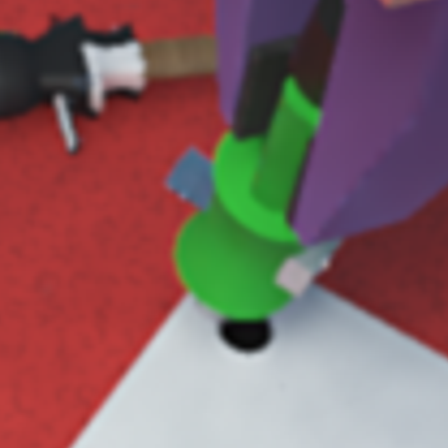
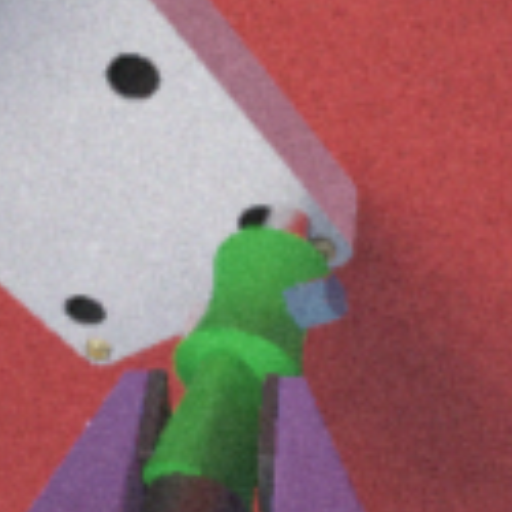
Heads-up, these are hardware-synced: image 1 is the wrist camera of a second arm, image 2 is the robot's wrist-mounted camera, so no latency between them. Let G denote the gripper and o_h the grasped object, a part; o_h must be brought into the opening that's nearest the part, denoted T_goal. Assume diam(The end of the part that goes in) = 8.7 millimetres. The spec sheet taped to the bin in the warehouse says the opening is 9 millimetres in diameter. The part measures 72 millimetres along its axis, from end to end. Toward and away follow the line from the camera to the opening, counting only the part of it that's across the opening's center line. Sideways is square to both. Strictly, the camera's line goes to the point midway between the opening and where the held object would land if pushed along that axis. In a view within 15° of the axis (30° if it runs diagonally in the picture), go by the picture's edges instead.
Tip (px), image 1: (217, 300)
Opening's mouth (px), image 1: (245, 329)
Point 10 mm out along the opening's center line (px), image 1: (259, 296)
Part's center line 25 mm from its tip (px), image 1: (260, 223)
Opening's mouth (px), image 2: (262, 224)
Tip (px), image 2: (289, 223)
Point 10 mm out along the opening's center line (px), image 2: (256, 260)
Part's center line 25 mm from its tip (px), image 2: (256, 319)
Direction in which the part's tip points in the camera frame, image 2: [0.14, -0.74, 0.66]
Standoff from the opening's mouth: 3 mm
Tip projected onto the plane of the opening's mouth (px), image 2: (291, 212)
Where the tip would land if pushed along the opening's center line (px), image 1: (213, 310)

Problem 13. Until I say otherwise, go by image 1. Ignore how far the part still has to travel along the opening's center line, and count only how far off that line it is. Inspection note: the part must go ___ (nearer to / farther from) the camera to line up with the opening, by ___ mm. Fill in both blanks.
Nearer to, 1 mm

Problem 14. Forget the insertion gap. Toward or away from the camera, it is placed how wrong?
Too far away from the camera

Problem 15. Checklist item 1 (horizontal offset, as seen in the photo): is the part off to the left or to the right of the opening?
Left

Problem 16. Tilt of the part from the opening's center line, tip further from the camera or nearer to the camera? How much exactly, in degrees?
5° further

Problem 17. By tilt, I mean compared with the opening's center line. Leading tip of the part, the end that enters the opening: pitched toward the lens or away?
Away

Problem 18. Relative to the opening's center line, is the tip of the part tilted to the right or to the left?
Left

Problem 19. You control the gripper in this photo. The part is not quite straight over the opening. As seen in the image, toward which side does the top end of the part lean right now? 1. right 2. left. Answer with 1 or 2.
1

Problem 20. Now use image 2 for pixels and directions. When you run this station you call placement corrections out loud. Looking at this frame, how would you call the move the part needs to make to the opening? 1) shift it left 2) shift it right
1

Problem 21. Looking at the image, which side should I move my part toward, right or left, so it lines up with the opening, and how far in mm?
Left, 5 mm
